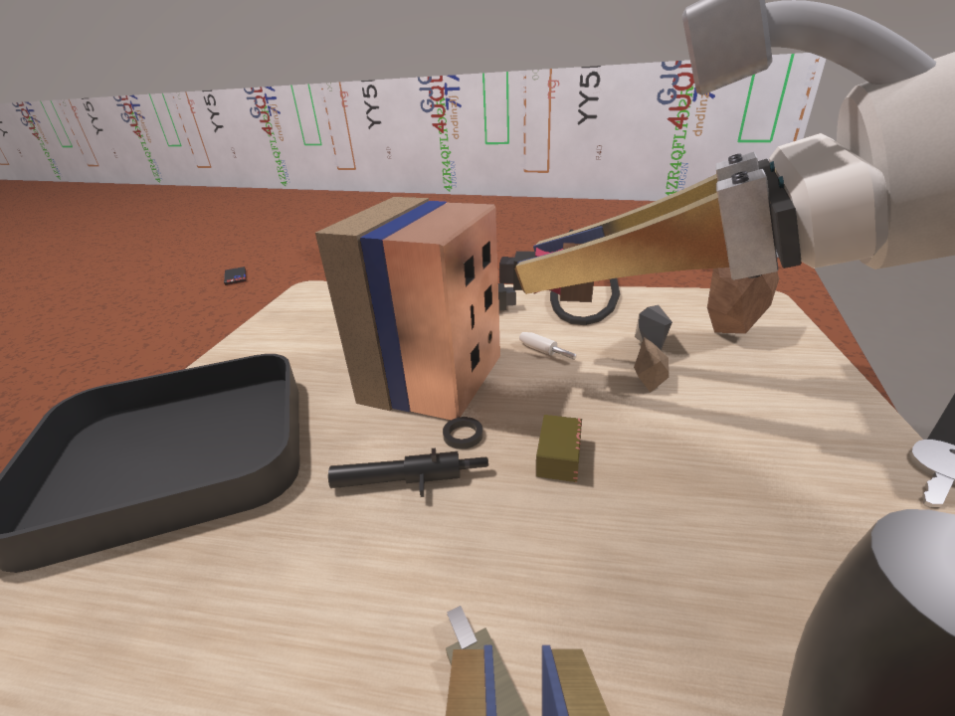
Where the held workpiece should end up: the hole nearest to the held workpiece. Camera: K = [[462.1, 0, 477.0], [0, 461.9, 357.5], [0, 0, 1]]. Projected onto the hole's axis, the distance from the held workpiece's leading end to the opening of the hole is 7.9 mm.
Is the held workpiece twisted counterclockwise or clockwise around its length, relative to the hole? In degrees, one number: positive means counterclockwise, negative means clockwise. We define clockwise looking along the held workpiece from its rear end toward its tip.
0
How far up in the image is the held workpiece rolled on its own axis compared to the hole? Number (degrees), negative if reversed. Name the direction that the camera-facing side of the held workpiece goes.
0
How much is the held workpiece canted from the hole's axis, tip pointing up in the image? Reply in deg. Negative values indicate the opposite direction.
-3
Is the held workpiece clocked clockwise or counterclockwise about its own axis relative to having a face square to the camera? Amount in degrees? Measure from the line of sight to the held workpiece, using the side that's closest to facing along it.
counterclockwise, 21°
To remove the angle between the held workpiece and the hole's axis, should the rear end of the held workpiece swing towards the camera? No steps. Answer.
yes
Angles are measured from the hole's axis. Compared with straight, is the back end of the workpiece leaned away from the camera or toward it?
Away from the camera
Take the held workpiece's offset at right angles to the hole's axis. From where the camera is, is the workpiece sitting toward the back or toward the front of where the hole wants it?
back
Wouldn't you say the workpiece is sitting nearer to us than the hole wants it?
No
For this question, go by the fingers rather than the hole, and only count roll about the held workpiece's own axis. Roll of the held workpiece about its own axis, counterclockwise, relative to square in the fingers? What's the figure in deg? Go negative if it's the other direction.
0
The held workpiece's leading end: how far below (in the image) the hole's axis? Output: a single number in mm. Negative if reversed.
7.6
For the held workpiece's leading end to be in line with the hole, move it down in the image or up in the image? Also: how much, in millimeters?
up, 7.6 mm
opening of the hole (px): [486, 255]
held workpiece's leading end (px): [500, 269]
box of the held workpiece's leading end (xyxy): [499, 257, 501, 282]
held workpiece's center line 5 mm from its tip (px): [509, 270]
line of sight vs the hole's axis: 70°
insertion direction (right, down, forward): [-0.93, -0.15, 0.34]
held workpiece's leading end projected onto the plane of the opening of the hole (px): [487, 268]
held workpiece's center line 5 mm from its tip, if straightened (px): [508, 270]
